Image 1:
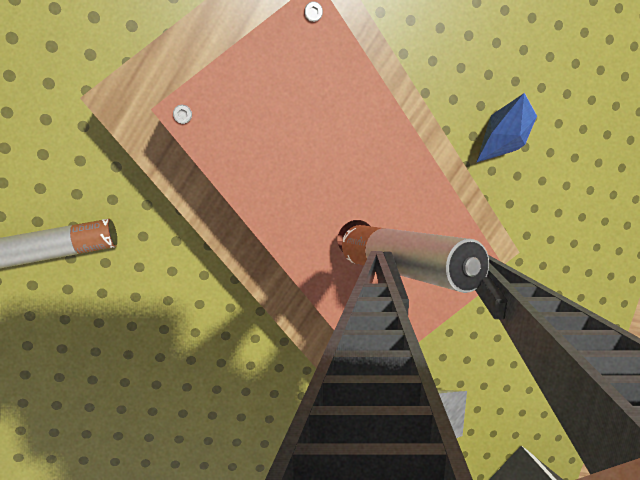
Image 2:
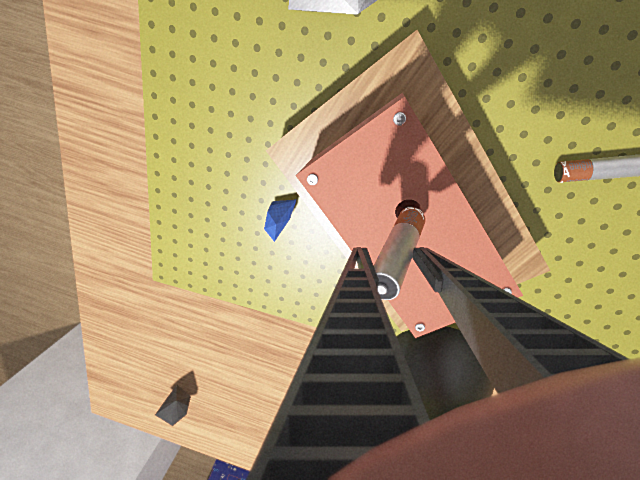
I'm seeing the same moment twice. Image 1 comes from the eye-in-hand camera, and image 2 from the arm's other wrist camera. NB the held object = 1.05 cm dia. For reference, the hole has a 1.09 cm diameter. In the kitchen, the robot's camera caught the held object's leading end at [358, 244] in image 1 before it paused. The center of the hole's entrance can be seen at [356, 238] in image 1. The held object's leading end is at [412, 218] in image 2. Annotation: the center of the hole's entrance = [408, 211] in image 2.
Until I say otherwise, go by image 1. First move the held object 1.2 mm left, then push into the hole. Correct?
Not yet. That move goes the wrong way. Tilt the held object's rear end 14° left and 8° toward the bottom of the picture, pivoting on its leading end. Move the held object 1.2 mm right. Then guide it straight in.
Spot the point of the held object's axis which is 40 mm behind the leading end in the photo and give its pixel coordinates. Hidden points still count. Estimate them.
[455, 263]
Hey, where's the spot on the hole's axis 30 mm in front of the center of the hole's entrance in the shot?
[389, 269]
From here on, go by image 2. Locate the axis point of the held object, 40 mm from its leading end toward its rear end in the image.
[385, 279]
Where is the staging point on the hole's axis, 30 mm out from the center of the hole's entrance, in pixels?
[412, 243]
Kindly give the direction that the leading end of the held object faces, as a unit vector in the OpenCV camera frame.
[0.41, -0.52, 0.75]
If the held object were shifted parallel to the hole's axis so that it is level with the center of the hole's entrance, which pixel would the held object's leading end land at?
[411, 212]
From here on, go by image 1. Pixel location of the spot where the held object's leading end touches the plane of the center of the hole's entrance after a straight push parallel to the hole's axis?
[352, 238]
